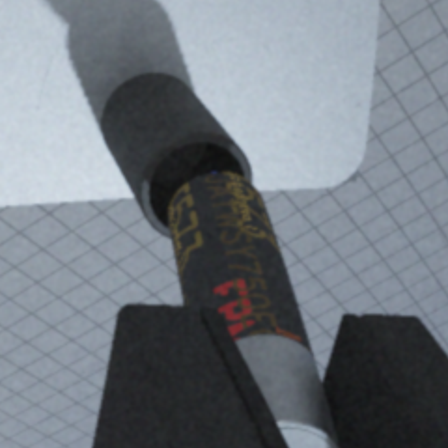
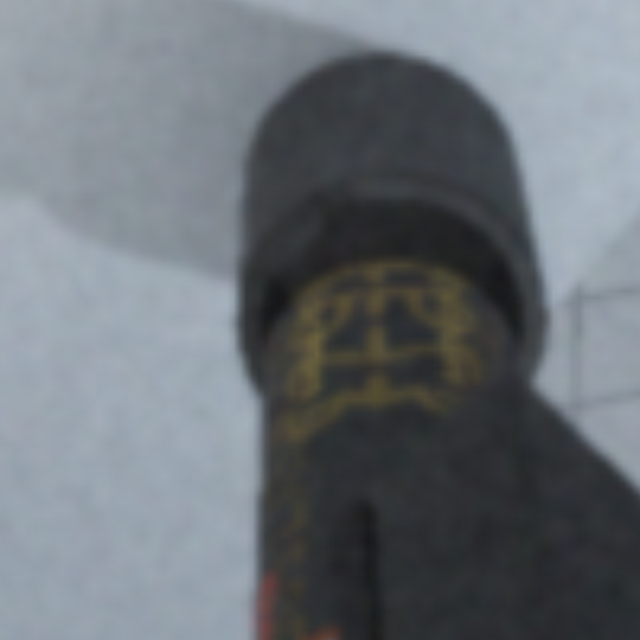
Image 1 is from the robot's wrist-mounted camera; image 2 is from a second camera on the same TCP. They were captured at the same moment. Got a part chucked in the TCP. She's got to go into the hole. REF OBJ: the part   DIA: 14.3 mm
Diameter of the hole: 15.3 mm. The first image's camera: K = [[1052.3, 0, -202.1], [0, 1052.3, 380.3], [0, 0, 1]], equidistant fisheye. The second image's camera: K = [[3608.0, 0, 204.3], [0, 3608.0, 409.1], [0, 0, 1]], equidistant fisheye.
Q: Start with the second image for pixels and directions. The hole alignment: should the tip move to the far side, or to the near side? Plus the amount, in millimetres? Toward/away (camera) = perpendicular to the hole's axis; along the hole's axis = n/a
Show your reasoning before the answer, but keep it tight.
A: The second image: tip at (391, 374), hole at (392, 324)
The first image: tip at (216, 214), hole at (197, 189)
Let g be the gap along the axis, d the offset away from the second image's camera, and s the offset to the right in the second image
s ≈ -0.3 mm
In the second image it looks 2.7 mm out along the axis: 0.32 g + 0.95 d = 2.7
In the first image it looks 4.4 mm out along the axis: 0.5 g + 0.13 d + 0.86 s = 4.4
Solving: g = 9.4 mm, d = -0.3 mm
Answer: Far side, 0.3 mm
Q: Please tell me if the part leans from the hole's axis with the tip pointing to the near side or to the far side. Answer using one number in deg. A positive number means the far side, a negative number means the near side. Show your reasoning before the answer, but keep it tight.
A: Tip at (391, 374)
10 mm back along its center line: (393, 468)
If it were straight, that would be at (395, 437)
The difference has a component of 31.3 px to the far side
At about 17.81 px/mm, that's 31.3 / 17.81 = 1.8 mm
Its rear end leans asin(1.8 / 10) = 10° that way, so its tip points to the near side
Answer: -10
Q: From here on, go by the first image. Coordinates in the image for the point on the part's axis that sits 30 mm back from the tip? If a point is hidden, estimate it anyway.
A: (251, 351)
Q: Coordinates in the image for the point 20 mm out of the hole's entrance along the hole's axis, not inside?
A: (239, 252)
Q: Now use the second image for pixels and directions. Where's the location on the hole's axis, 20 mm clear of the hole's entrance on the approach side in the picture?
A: (401, 446)
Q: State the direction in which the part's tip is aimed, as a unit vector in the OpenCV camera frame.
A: [0.03, -0.50, 0.86]
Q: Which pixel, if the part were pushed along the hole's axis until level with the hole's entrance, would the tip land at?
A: (387, 319)
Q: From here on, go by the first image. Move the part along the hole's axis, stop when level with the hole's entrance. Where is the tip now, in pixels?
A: (198, 186)
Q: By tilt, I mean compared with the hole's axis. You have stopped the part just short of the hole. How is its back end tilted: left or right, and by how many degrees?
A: Left, 7°
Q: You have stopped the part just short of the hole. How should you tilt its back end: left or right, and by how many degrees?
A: Right, 7°
